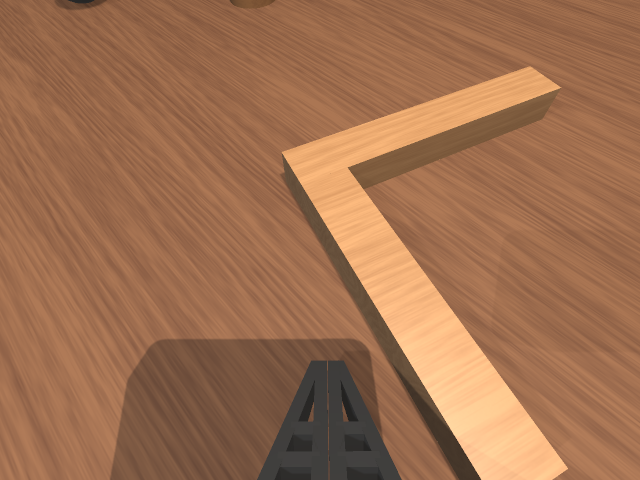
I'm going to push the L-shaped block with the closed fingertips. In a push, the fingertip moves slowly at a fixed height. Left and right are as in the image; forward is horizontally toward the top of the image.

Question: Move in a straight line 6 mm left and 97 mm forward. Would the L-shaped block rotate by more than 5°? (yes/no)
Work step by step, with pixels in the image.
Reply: The push goes from (327, 365) to (311, 140).
In the image, it goes mostly up.
The center of mass is at (415, 198). Projected to the push's height, it's at (417, 191).
The push's line passes left of the center of mass.
Pushing up, left of the center of mass, turns it clockwise.
Answer: yes

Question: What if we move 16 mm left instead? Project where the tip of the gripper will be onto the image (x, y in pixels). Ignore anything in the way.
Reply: (272, 366)

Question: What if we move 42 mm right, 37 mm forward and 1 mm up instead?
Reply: (447, 254)

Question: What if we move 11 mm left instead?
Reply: (289, 366)

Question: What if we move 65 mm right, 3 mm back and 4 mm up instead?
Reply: (559, 371)
